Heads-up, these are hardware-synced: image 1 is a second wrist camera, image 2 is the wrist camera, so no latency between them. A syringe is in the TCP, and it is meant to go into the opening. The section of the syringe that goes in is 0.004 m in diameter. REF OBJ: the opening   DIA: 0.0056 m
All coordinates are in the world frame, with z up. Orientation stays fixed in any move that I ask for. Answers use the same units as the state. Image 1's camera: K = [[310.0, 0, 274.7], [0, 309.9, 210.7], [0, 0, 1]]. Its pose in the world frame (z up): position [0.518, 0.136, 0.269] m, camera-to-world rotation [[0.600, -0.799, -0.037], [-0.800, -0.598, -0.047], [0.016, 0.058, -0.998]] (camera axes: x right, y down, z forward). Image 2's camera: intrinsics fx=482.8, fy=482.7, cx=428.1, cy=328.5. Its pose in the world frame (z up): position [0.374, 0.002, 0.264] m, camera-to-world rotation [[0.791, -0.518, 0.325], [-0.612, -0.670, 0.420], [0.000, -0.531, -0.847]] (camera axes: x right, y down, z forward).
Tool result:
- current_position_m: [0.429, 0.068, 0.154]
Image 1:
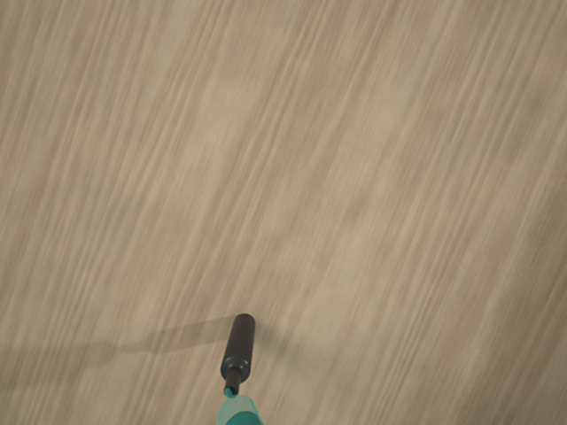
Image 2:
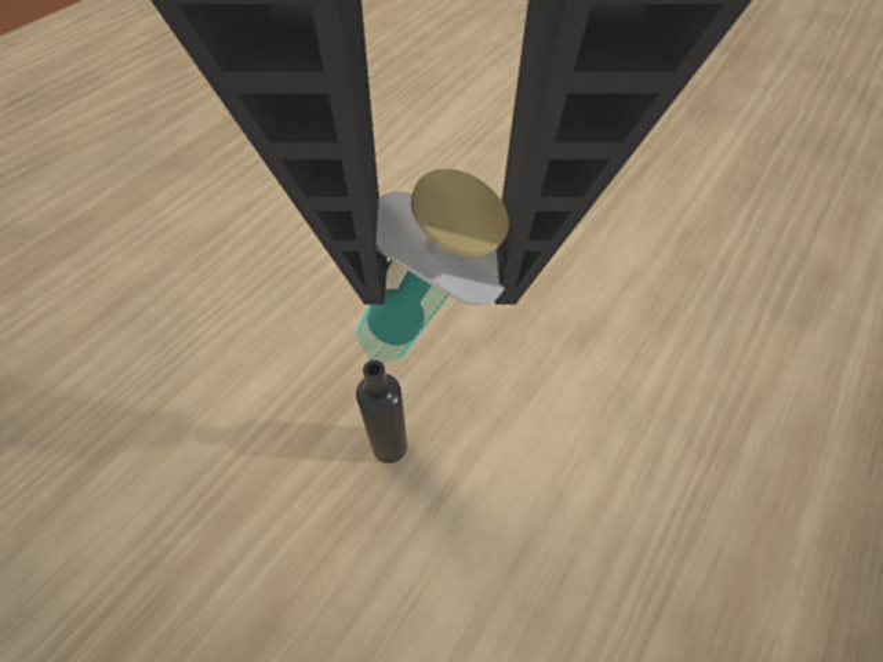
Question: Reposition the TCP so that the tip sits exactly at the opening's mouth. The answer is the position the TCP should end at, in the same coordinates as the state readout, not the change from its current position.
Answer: [0.428, 0.065, 0.150]
